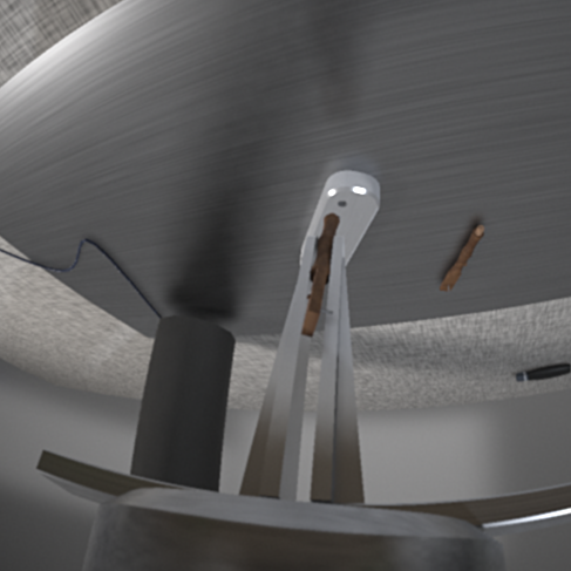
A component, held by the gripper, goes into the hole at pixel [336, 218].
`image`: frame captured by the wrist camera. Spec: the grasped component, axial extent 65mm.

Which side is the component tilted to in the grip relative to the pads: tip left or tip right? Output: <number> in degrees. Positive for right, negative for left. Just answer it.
0
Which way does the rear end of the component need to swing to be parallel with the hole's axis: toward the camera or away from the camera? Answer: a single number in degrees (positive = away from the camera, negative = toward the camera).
32
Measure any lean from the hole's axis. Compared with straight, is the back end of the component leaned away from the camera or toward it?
Toward the camera
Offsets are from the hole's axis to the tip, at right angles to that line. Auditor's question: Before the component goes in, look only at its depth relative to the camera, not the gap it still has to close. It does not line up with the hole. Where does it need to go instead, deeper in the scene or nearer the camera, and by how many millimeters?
Deeper in the scene, 23.4 mm
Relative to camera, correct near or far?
Far
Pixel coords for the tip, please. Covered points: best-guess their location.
(332, 216)
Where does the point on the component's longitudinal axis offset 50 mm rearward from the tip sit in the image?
(317, 289)
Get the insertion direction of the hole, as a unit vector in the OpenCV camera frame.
[0.01, -0.80, 0.60]
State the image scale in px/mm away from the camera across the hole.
1.4
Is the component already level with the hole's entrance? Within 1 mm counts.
no
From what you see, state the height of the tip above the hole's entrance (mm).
16.6 mm
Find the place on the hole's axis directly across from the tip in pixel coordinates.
(333, 250)
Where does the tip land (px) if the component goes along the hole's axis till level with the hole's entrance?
(335, 181)
